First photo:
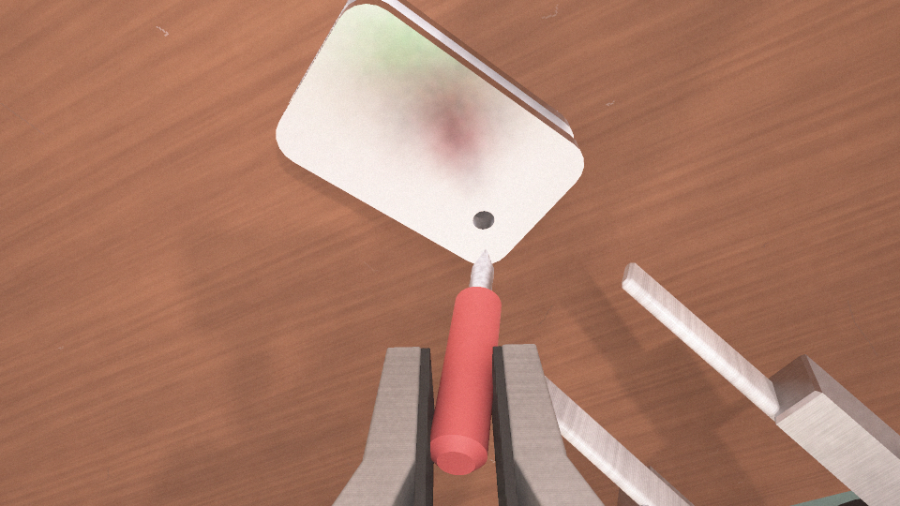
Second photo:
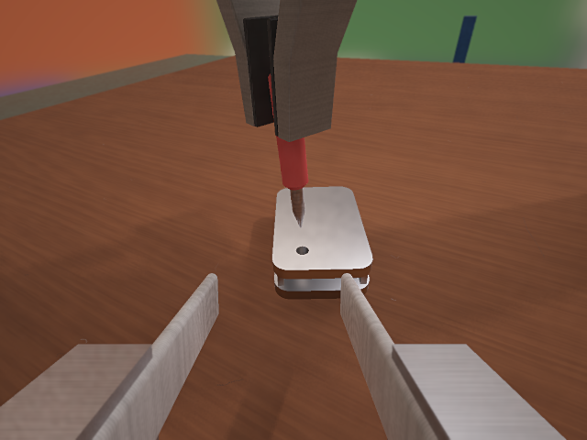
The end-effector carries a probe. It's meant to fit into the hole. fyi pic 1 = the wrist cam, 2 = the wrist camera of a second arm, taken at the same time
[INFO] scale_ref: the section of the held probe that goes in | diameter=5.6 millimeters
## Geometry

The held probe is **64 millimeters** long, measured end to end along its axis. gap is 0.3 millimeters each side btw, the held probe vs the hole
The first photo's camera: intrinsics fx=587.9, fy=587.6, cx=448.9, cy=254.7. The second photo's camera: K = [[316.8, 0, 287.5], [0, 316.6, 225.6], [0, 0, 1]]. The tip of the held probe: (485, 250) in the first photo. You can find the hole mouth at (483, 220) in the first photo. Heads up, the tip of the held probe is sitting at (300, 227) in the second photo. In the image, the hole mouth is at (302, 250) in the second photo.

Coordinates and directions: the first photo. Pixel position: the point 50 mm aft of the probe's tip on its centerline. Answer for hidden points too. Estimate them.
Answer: (464, 400)
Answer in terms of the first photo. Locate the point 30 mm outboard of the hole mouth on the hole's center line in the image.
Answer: (491, 288)
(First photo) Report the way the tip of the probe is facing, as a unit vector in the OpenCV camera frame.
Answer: [0.13, -0.59, 0.80]
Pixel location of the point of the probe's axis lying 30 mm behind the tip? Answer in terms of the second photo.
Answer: (293, 162)
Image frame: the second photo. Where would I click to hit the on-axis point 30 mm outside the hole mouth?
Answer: (301, 196)
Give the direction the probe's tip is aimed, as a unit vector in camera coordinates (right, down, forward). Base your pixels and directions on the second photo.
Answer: [0.12, 0.86, 0.49]
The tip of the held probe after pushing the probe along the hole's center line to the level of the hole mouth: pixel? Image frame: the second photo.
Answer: (301, 250)
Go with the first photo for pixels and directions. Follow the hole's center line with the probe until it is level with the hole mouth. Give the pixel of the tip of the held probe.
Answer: (482, 221)
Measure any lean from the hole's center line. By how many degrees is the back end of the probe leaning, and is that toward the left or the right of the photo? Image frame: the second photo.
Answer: 5°, toward the left.
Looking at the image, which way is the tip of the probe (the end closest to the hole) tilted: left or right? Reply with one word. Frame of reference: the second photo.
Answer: right
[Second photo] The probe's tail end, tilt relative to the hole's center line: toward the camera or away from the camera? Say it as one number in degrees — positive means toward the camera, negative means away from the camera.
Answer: -7
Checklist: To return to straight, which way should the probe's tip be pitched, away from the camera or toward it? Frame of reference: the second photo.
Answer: The tip should be pitched 7° away from the camera.
